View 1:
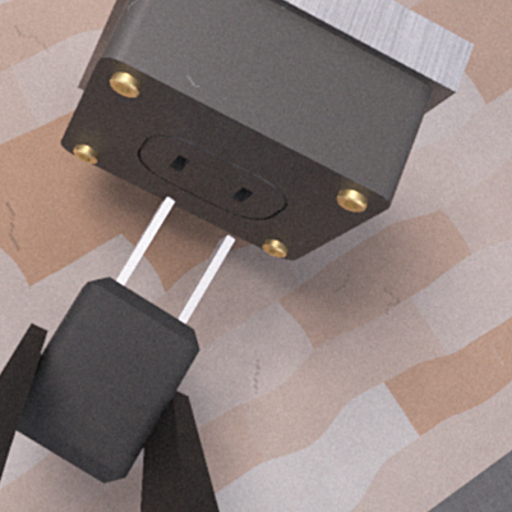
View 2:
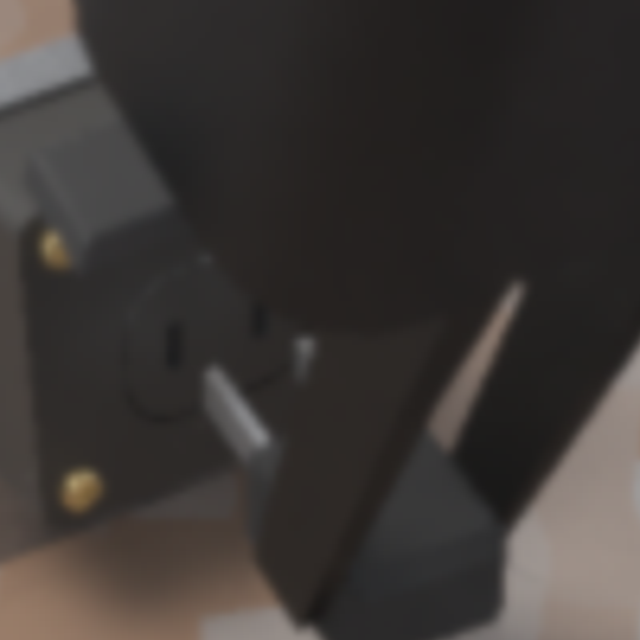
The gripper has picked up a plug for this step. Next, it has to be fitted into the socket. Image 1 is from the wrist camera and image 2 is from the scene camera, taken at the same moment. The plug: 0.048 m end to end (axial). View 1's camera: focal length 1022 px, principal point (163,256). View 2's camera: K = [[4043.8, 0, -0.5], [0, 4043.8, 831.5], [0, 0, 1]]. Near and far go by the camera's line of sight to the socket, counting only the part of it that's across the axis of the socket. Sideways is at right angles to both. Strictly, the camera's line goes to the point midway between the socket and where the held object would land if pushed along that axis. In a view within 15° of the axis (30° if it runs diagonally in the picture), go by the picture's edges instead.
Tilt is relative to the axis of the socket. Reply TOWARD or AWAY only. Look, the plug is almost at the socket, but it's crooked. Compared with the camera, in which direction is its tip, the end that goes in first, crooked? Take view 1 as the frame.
TOWARD
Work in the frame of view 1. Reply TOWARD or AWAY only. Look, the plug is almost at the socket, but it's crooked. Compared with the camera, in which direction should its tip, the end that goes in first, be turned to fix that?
AWAY
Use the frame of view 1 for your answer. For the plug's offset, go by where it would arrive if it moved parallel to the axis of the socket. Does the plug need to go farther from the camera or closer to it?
Closer to the camera, by 3 mm.
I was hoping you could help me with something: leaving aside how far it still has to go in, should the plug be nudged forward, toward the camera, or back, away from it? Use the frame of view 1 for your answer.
forward
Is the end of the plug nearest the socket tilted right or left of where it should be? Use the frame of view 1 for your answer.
right
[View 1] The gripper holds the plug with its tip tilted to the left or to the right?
The tip is tilted to the right.
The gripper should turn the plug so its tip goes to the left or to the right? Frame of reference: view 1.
So the tip goes to the left.
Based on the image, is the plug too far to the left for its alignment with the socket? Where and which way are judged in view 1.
No
